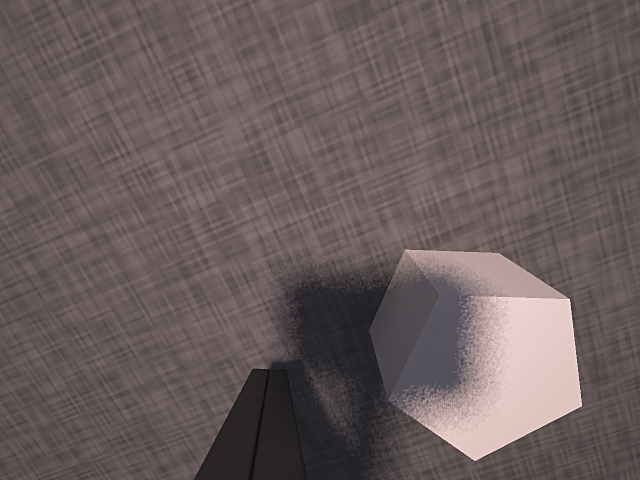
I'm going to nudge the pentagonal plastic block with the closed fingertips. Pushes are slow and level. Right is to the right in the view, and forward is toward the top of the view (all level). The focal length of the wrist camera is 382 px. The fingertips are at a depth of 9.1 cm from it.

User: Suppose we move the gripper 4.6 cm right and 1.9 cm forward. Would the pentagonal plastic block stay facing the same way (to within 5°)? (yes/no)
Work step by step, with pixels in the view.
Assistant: The push goes from [270, 389] to [471, 317].
In the view, it goes mostly right.
The center of mass is at [463, 338]. Projected to the push's height, it's at [467, 343].
The push's line passes above the center of mass.
Pushing right, above the center of mass, turns it clockwise.
Answer: no

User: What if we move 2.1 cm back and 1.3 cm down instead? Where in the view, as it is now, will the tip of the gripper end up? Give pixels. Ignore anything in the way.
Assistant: [278, 422]

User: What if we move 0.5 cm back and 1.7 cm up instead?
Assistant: [261, 467]

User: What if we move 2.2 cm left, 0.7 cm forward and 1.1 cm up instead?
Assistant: [155, 395]

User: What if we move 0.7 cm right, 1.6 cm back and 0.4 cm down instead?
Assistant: [302, 434]

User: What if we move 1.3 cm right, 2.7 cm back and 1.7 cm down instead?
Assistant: [323, 429]
